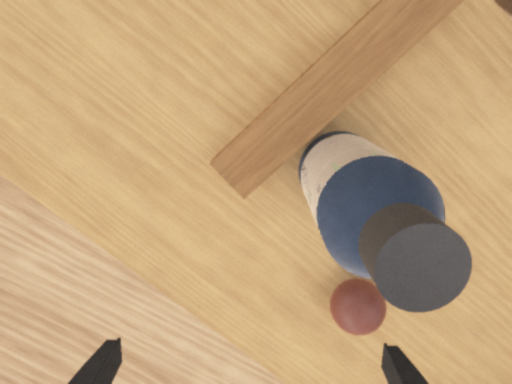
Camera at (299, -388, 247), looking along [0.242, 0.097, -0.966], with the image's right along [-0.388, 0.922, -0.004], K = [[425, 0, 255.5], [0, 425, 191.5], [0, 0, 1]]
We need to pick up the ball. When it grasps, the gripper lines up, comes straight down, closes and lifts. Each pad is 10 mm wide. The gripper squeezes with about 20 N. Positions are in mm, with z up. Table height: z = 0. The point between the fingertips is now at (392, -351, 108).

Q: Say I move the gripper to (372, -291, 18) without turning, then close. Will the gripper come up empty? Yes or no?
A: Yes
